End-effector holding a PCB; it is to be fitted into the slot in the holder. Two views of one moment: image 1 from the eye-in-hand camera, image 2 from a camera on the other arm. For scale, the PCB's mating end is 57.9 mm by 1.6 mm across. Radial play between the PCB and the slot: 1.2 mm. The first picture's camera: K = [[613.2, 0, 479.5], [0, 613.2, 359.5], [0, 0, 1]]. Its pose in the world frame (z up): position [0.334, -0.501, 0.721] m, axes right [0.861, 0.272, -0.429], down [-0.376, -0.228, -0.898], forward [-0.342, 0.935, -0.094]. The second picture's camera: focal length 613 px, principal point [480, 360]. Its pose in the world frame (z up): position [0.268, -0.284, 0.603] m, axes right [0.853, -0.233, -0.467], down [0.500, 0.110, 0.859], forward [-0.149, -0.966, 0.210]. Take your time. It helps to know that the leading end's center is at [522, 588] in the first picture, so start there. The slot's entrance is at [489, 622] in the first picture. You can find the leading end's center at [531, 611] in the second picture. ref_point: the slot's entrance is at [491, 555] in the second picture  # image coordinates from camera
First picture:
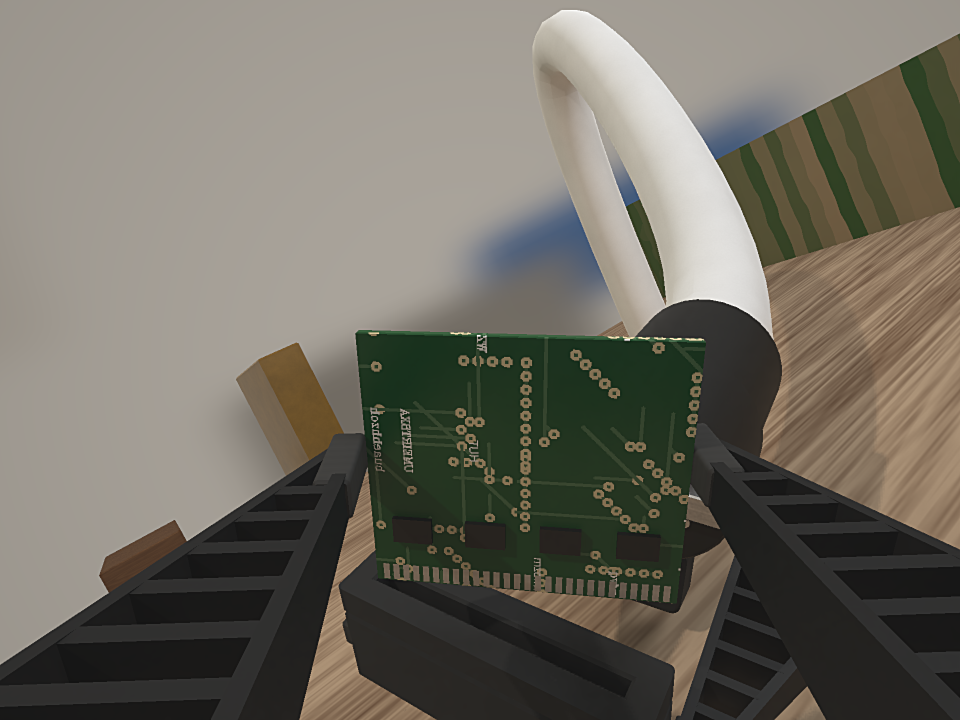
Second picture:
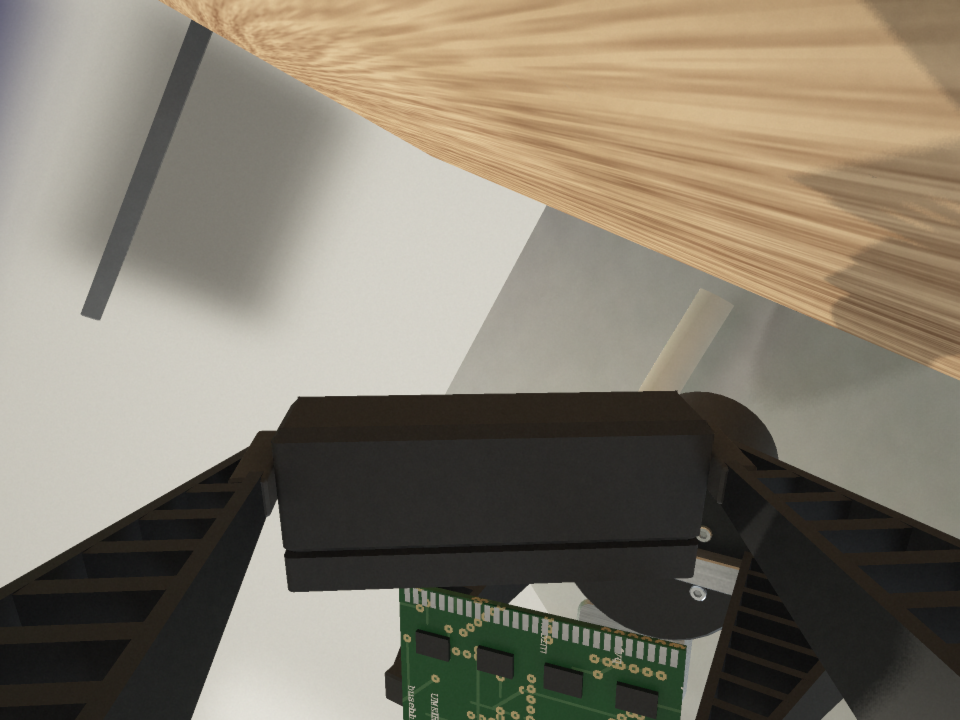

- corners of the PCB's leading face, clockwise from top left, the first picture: [384, 573], [670, 598], [671, 604], [382, 579]
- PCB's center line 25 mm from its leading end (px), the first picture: [523, 476]
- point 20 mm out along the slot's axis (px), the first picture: [482, 548]
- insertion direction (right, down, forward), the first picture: [0.08, 0.90, 0.42]
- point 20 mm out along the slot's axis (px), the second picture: [490, 639]
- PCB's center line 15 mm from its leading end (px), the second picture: [530, 676]
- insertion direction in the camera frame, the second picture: [0.01, -0.94, -0.33]
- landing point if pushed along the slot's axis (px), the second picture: [533, 558]
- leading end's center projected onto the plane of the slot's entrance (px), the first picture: [525, 633]

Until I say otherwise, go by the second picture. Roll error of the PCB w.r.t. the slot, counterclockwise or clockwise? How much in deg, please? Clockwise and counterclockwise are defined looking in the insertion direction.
25° counterclockwise

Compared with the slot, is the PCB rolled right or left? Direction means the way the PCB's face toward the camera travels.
left

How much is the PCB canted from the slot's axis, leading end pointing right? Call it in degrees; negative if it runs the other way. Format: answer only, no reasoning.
-1

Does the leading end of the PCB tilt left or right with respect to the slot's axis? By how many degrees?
1° left

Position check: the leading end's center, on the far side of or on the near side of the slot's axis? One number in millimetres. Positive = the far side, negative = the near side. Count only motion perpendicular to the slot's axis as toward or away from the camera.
0

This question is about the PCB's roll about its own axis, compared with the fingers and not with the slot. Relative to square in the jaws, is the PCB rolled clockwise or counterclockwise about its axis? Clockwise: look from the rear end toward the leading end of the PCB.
clockwise

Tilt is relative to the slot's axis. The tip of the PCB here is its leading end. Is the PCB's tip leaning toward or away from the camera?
It's leaning away from the camera.

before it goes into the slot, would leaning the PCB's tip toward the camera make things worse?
no

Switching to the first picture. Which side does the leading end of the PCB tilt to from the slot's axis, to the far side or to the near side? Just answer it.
near side

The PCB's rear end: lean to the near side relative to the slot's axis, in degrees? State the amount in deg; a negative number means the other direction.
-5
